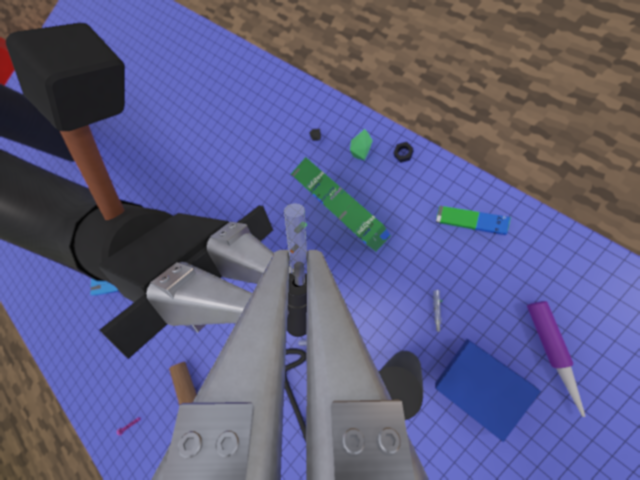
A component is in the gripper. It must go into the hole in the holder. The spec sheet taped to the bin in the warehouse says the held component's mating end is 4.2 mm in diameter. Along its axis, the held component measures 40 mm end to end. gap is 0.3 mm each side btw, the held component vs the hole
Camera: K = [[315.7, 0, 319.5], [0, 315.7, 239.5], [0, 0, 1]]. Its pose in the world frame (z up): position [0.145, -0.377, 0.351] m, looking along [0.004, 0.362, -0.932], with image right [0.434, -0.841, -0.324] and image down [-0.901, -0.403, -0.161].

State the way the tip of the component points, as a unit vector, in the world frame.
[-0.61, -0.01, -0.79]
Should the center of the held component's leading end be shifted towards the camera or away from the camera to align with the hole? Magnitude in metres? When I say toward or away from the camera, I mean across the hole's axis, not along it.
Away, 0.0034 m
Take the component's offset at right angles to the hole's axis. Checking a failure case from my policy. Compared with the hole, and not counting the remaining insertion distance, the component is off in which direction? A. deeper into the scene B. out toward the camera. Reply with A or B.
B
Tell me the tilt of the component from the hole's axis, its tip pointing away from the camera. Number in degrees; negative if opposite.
1
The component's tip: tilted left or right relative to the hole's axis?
Right
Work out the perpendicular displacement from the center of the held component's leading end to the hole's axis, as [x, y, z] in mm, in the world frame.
[1.6, 3.0, -1.3]
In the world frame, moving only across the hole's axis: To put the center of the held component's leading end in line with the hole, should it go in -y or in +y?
+y
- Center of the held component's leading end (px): (300, 281)
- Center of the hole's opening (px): (297, 282)
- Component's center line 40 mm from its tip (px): (294, 210)
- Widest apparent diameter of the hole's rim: 11 px
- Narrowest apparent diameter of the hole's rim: 9 px
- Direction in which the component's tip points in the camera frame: [0.00, 0.68, 0.73]
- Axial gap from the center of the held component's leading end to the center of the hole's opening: 0.0053 m
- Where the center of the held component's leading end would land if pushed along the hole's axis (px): (300, 289)
